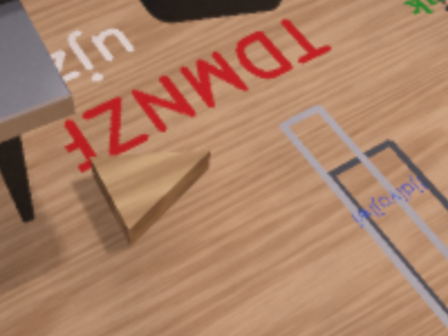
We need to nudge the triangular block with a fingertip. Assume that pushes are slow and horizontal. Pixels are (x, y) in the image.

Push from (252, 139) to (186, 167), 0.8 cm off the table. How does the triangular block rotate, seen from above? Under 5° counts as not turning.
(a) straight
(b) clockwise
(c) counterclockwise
a
